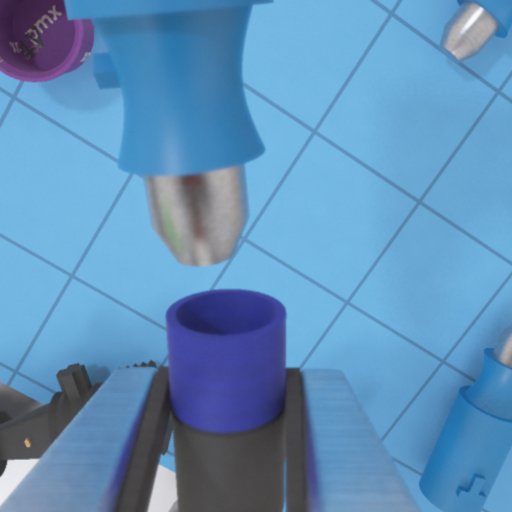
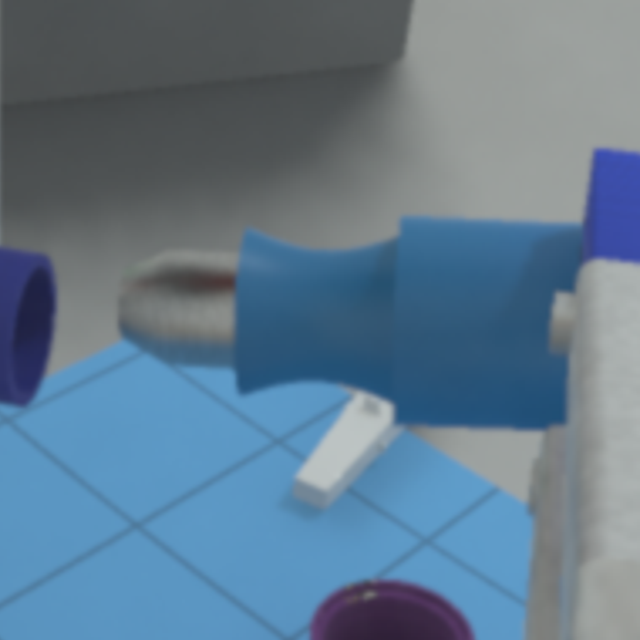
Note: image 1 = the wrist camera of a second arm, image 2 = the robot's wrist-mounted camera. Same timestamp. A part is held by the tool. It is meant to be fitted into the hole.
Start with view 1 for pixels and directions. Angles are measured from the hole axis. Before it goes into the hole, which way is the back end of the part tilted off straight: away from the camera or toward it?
The back end is tilted 2° toward the camera.
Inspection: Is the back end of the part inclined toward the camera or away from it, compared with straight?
The back end is inclined 2° toward the camera.
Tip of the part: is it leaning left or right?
Right.
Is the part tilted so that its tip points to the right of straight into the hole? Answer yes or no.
yes
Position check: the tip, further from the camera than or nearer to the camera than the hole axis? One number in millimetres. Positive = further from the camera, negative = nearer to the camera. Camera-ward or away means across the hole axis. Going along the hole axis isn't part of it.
-3.9
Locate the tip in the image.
(205, 254)
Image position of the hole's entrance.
(226, 312)
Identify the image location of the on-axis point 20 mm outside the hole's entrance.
(222, 176)
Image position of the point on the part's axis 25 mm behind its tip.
(179, 59)
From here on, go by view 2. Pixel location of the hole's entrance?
(33, 330)
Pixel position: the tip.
(124, 304)
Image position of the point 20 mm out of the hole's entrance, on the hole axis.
(204, 358)
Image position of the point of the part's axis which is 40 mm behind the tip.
(484, 324)
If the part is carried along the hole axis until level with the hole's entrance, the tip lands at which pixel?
(37, 289)
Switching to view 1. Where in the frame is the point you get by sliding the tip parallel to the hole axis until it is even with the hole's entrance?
(208, 324)
